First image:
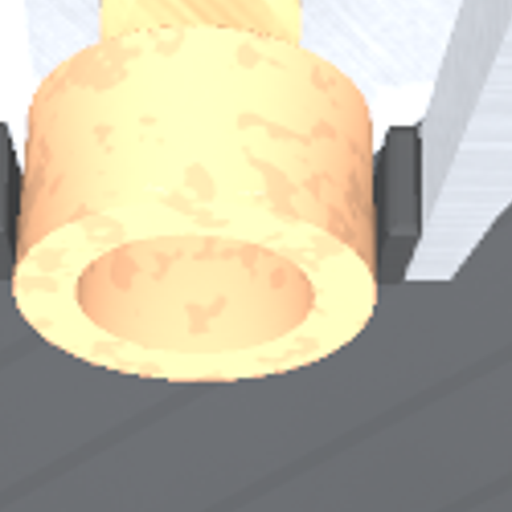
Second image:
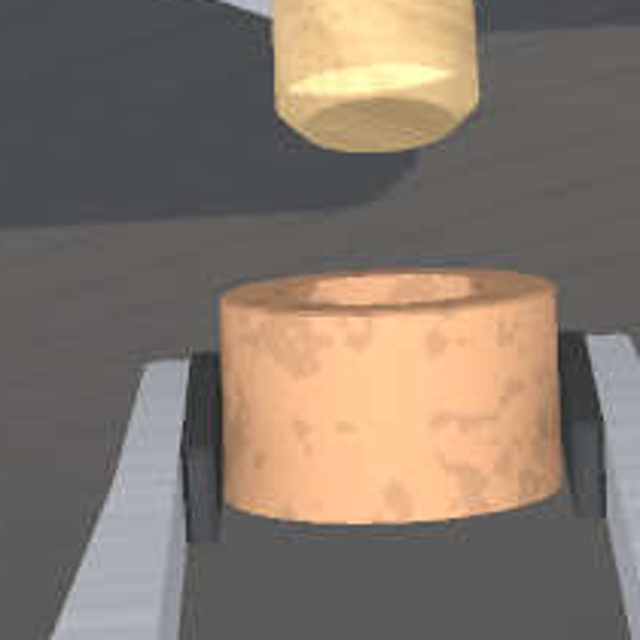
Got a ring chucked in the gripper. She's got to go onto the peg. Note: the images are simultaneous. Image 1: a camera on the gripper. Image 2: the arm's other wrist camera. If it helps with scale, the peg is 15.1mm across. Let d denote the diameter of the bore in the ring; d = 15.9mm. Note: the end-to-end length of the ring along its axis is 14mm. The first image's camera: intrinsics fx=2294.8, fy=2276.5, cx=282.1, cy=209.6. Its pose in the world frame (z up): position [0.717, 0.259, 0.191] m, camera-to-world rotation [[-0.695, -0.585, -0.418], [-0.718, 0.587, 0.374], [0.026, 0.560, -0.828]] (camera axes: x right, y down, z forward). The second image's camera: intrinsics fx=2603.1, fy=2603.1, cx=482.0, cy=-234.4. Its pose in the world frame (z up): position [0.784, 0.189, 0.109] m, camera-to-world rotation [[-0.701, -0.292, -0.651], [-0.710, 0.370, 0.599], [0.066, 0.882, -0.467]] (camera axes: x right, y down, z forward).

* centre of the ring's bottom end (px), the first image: (200, 125)
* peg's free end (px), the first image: (200, 38)
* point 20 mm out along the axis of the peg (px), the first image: (199, 185)
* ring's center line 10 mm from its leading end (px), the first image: (196, 247)
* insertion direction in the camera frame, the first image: [-0.03, -0.56, 0.83]
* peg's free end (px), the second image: (378, 126)
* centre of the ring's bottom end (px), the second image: (387, 288)
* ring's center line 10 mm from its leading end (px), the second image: (392, 431)
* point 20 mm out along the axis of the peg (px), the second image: (392, 396)
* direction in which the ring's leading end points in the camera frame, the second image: [-0.03, -1.00, 0.07]
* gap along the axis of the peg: 12.3 mm
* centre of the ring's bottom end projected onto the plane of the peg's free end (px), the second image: (379, 126)
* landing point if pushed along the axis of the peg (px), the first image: (201, 38)

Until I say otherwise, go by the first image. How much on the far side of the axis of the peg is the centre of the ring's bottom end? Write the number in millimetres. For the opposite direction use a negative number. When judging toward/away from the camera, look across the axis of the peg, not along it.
0.0

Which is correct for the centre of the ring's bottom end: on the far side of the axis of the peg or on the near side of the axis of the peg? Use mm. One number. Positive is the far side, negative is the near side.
0.0

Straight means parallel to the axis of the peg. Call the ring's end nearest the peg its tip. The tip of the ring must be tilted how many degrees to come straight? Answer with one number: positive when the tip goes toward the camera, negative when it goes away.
-24°

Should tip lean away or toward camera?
away

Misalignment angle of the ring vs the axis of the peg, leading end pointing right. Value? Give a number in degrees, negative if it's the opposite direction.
1

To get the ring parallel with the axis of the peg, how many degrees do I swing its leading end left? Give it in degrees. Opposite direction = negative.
1
